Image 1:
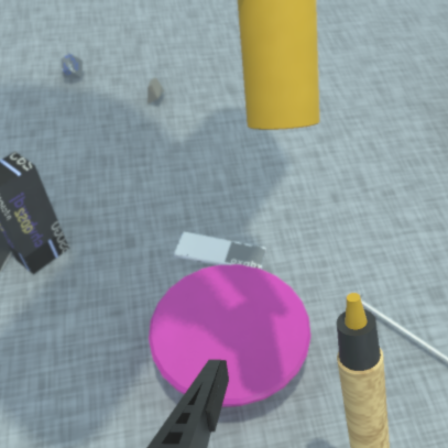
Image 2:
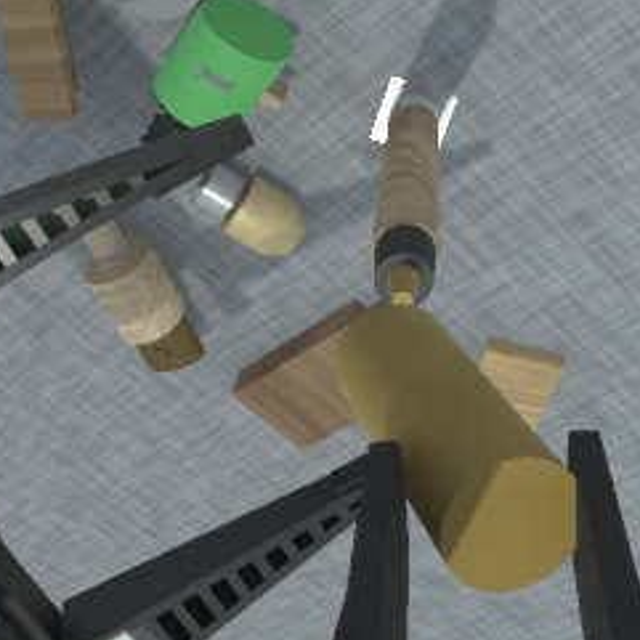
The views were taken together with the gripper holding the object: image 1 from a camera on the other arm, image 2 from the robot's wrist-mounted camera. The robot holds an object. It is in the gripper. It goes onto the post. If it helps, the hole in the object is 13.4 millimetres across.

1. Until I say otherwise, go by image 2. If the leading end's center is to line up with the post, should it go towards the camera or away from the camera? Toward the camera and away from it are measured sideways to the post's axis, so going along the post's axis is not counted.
Away

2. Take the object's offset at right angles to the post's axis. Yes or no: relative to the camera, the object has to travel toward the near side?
No

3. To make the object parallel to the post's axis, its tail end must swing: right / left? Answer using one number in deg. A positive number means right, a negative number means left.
-17

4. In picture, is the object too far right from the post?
No

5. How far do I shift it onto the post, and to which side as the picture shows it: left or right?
1.2 mm to the right

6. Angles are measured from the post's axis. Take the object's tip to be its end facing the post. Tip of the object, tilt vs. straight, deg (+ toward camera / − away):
-4°

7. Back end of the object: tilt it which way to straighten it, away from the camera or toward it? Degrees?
Away from the camera, 4°
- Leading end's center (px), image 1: x=283, y=124
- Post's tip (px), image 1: x=353, y=297
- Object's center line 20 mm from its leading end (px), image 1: x=278, y=27
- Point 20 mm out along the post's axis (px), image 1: x=346, y=238
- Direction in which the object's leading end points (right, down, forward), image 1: [0.06, 0.92, 0.39]
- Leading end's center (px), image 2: x=391, y=358
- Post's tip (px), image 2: x=402, y=300
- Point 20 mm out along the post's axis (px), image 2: x=400, y=348
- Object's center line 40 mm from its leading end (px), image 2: x=489, y=493
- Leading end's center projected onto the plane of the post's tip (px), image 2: x=399, y=235
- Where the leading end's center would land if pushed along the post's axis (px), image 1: x=312, y=288

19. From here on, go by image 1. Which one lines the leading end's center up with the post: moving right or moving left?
Right
